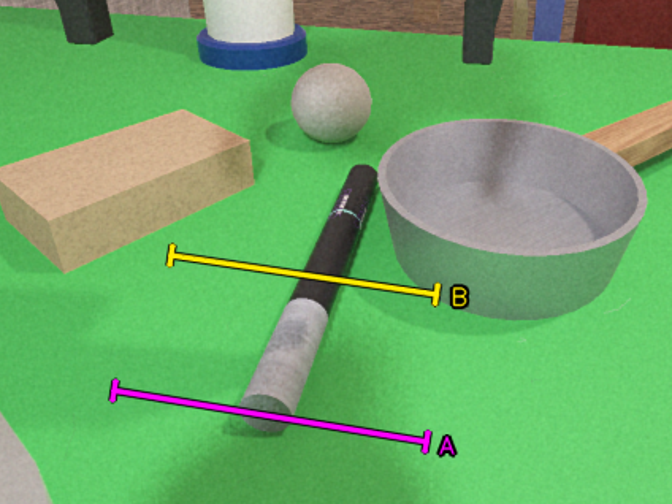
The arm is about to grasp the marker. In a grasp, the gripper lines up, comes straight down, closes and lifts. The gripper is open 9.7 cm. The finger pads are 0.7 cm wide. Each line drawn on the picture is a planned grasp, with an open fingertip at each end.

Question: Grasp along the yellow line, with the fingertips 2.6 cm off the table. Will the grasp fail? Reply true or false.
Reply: true
